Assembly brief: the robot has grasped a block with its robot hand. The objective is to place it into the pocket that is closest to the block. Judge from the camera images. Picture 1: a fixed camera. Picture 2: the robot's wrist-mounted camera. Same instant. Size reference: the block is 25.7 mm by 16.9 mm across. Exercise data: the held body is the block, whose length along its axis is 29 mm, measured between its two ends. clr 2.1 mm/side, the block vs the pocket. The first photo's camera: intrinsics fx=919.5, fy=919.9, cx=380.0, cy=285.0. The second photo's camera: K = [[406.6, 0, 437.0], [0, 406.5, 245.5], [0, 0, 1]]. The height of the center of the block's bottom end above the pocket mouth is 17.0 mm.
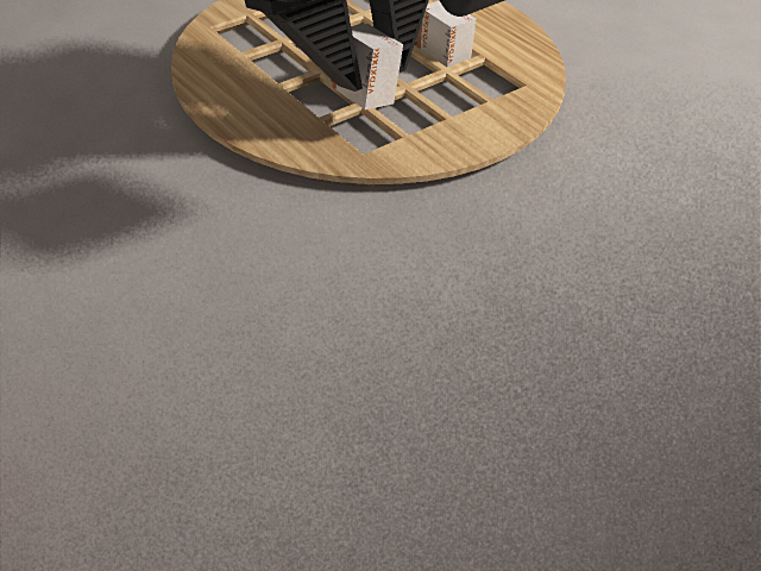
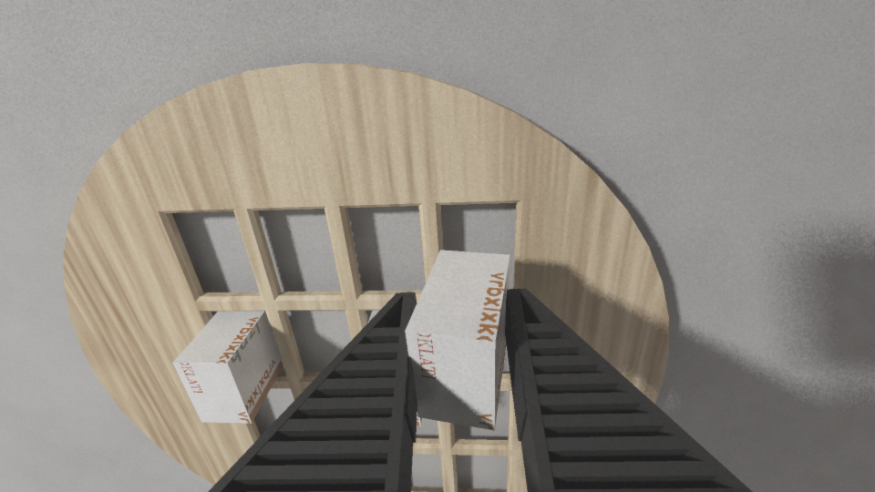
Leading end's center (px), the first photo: [362, 95]
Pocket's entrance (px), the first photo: [362, 129]
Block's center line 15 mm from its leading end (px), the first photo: [366, 65]
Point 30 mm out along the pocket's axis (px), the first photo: [364, 74]
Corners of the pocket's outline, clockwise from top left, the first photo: [326, 121], [361, 107], [399, 137], [363, 152]
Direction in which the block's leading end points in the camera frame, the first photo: [-0.14, 0.81, 0.58]
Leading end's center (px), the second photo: [475, 294]
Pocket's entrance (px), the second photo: [479, 253]
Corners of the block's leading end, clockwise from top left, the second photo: [440, 249], [509, 254], [507, 335], [446, 327]
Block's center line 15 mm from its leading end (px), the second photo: [464, 335]
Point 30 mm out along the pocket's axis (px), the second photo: [481, 318]
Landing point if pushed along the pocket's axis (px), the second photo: [474, 261]
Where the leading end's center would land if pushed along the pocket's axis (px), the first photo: [361, 125]
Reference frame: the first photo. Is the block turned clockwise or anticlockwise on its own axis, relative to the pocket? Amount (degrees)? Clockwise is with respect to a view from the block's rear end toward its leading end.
0°
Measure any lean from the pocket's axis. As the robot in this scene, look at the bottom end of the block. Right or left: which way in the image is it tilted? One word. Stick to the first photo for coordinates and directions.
left
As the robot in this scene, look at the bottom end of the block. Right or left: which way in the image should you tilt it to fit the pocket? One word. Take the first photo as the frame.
right
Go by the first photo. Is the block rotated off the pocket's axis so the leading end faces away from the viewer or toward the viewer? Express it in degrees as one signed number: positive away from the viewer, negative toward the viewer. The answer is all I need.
-9
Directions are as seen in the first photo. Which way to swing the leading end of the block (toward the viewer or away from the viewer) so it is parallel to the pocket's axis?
Away
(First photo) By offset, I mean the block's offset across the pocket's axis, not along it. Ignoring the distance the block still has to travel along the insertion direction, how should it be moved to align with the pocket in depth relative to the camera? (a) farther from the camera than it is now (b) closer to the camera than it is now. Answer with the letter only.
b
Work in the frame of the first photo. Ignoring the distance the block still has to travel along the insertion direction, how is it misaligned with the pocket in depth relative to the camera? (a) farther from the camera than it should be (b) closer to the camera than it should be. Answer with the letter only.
a
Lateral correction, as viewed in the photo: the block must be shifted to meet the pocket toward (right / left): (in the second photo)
Right
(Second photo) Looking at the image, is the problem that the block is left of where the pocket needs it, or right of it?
It's left of it.
